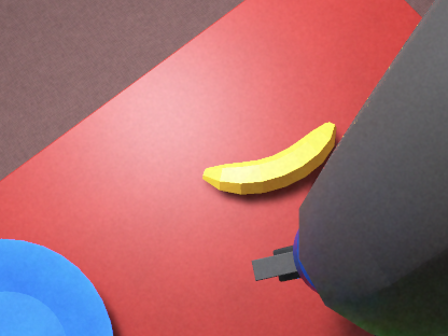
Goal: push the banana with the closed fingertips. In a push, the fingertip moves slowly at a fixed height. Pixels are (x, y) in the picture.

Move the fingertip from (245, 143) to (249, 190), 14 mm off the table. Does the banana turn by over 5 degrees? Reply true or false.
true
